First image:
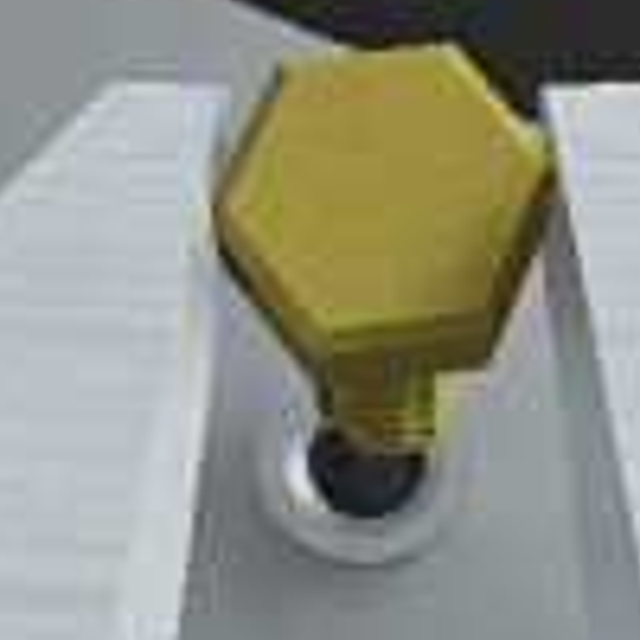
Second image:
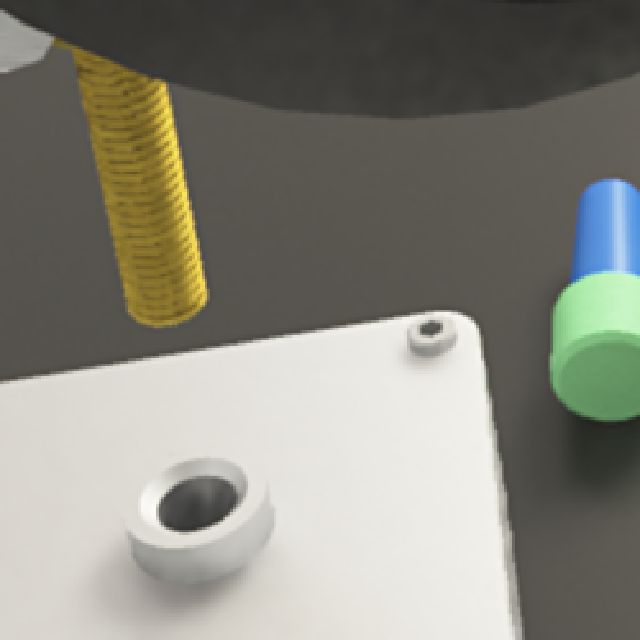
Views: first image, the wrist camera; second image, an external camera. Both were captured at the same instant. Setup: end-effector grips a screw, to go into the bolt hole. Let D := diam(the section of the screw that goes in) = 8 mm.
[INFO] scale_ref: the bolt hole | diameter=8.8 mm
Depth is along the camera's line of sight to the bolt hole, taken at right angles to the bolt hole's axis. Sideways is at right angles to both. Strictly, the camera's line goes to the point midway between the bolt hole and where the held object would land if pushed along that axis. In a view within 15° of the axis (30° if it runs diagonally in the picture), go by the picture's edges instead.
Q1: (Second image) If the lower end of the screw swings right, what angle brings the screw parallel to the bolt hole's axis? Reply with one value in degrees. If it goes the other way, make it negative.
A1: +2
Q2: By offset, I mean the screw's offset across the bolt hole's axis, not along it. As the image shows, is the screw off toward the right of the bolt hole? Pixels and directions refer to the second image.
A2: Yes
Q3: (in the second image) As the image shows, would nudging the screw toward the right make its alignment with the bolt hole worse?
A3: Yes
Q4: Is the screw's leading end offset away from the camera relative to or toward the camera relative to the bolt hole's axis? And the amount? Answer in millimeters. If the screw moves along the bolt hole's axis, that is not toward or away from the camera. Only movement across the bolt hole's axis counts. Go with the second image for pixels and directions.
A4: away, 0.3 mm
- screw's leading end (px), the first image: [383, 396]
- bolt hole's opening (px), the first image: [365, 459]
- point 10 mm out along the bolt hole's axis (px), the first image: [358, 436]
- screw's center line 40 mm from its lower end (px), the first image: [383, 205]
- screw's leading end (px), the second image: [168, 303]
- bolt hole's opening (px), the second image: [194, 494]
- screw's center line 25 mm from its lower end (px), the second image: [126, 100]
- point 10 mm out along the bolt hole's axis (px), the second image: [176, 426]
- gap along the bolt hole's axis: 25.9 mm
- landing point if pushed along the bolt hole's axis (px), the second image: [215, 486]
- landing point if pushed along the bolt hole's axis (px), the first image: [398, 462]
